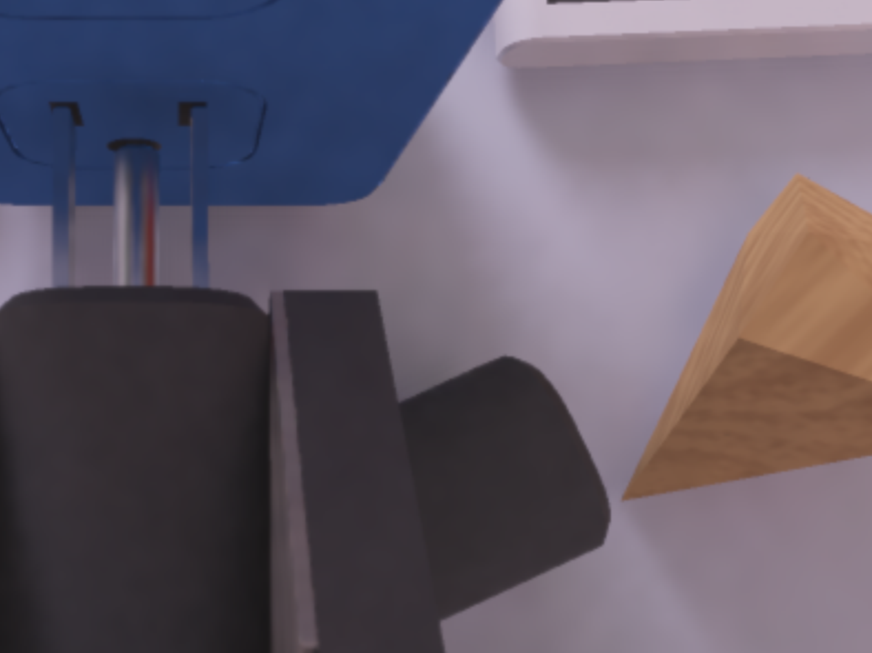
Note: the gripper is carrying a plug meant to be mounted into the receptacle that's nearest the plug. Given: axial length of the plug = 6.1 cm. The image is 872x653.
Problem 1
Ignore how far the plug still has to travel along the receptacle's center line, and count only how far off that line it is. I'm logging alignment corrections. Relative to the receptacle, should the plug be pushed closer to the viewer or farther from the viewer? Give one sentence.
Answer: It should be pushed farther from the viewer.
